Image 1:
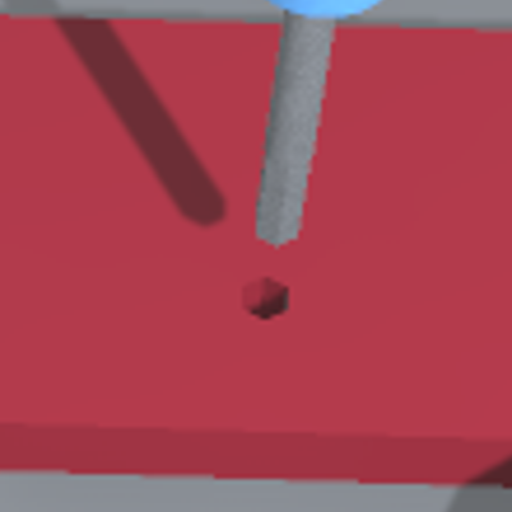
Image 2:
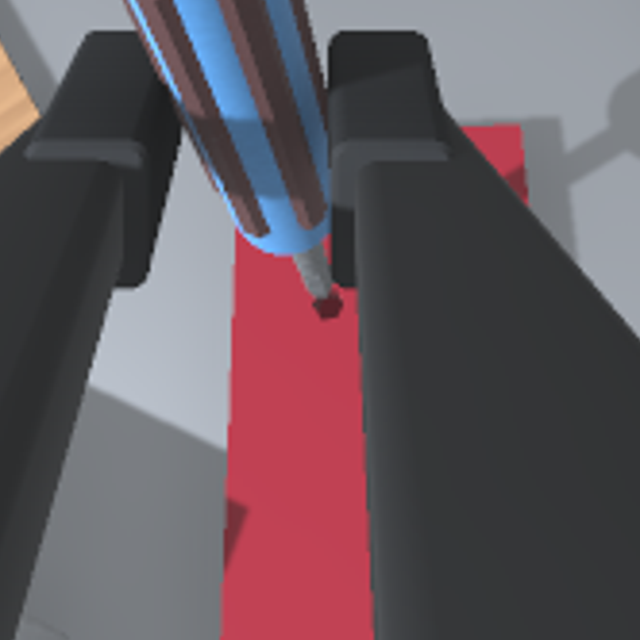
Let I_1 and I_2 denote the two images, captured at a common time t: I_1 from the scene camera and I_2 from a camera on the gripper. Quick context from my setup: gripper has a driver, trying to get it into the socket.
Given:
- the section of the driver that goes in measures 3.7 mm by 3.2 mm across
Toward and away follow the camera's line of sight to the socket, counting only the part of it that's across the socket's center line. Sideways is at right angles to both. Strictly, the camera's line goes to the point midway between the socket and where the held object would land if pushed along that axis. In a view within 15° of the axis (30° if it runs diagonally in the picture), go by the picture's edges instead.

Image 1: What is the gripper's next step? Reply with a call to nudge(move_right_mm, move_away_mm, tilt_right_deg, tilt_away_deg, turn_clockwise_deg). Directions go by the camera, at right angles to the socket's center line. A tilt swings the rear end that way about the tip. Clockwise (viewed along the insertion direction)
nudge(0.0, 0.1, 0, 0, 0)
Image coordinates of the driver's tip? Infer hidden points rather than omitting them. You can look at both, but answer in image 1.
(276, 227)
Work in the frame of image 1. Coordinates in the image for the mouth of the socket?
(265, 298)
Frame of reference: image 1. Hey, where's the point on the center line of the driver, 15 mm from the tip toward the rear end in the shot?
(295, 106)
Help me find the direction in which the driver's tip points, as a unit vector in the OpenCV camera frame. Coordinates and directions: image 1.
[0.00, 0.52, 0.85]
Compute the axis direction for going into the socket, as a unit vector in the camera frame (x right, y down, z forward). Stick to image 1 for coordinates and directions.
[0.01, 0.52, 0.86]
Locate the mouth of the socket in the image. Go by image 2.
(328, 303)
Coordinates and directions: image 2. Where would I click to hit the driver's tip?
(319, 282)
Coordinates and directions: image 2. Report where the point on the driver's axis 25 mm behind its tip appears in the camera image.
(296, 218)
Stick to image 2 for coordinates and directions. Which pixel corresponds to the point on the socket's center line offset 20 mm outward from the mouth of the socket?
(311, 256)
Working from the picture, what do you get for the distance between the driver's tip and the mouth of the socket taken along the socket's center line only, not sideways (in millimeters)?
9.3
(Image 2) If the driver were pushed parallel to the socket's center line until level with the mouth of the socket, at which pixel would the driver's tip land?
(327, 303)
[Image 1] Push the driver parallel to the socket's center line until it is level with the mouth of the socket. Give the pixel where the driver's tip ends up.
(265, 299)
